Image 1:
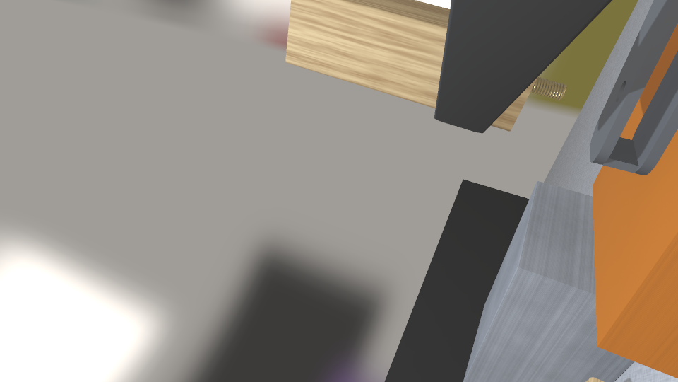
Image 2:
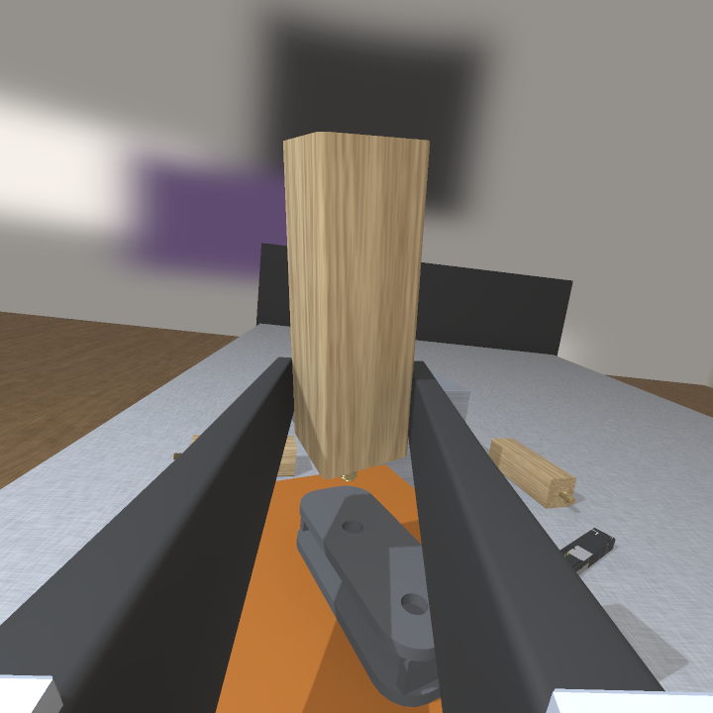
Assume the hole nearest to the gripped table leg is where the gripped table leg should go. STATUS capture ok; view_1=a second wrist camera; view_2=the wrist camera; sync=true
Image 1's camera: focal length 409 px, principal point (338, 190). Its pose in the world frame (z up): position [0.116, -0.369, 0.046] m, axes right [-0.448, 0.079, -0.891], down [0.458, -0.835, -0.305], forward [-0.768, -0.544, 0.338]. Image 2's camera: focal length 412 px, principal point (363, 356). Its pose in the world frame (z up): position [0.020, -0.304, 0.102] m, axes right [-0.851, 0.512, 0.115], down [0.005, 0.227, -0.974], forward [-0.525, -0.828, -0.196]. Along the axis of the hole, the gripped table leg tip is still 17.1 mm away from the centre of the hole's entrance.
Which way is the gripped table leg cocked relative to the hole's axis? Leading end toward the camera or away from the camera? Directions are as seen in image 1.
Away
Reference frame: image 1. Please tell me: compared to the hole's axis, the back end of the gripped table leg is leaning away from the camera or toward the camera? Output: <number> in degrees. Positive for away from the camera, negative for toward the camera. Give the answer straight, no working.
-11.5
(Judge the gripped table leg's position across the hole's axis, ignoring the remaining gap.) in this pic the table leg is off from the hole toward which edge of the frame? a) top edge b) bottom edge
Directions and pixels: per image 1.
b
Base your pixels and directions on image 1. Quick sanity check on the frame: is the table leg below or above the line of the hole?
Below
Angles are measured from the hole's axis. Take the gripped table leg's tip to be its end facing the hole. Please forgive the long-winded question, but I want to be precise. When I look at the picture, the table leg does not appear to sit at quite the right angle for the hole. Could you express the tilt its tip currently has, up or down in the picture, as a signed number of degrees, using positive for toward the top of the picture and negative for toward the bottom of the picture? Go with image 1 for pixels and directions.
-4.2°
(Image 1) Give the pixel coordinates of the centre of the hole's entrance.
(620, 91)
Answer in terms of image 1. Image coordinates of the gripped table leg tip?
(562, 92)
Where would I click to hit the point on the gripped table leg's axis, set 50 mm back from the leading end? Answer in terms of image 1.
(427, 54)
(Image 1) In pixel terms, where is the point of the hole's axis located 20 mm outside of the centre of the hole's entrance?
(558, 78)
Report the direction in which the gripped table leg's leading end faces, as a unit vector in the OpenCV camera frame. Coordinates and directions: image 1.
[0.94, 0.32, -0.13]
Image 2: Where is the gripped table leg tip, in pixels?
(348, 476)
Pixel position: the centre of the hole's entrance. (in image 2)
(352, 526)
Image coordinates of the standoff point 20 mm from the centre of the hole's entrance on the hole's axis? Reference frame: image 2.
(359, 472)
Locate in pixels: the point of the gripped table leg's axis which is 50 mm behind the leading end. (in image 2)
(350, 336)
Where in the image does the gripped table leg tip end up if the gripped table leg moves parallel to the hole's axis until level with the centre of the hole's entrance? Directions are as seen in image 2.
(343, 521)
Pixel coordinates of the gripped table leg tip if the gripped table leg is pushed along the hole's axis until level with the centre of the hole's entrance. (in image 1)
(616, 103)
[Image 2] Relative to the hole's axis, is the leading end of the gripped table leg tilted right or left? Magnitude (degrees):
Right, 4.6°
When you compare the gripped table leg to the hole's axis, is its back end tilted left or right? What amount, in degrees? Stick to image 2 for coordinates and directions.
Left, 4.6°
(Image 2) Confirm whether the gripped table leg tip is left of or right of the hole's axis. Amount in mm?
Left, 3.5 mm
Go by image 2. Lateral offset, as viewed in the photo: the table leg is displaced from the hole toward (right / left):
Left
